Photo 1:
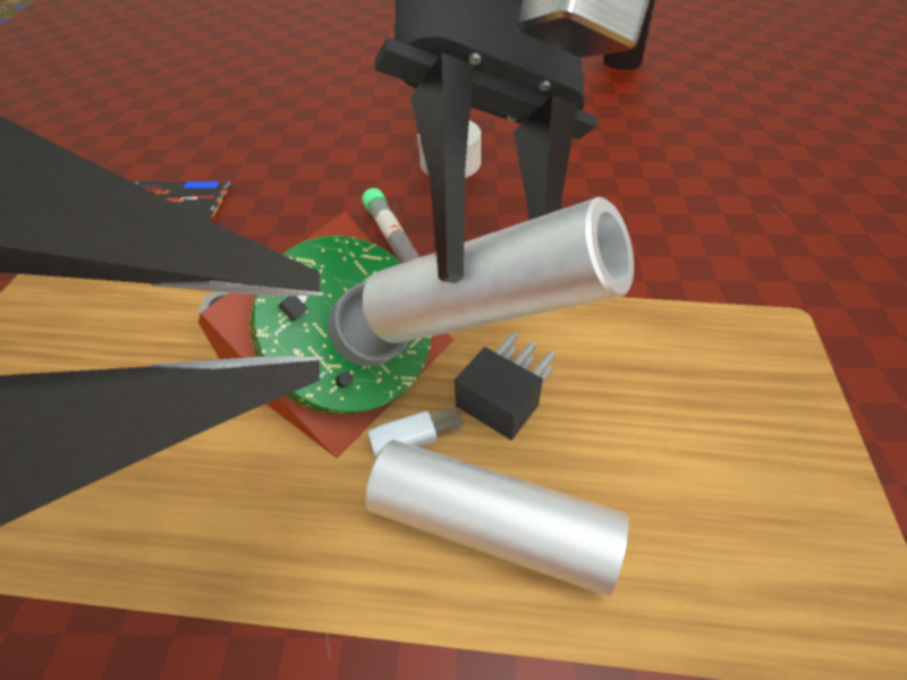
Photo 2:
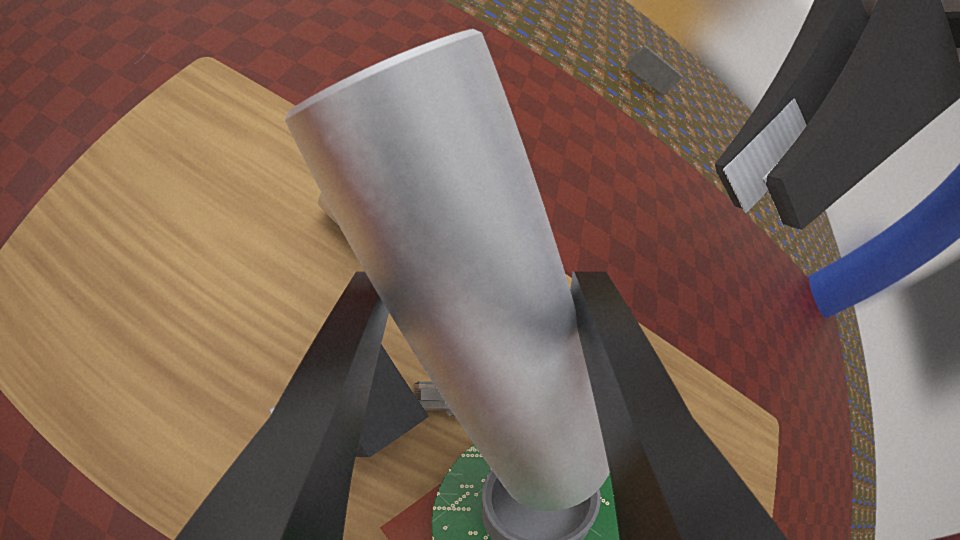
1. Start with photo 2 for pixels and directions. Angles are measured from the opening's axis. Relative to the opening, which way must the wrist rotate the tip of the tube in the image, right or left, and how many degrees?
Left, 20.1 degrees
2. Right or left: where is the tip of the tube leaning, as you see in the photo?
right
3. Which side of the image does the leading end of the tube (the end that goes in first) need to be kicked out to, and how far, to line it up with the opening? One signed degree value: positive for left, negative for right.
20.1°
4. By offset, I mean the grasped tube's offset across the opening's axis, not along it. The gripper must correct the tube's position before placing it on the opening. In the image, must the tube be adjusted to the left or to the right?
To the left
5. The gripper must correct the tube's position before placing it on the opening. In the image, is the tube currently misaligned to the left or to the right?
To the right
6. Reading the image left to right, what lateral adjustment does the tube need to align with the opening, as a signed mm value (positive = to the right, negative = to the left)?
-1.3 mm
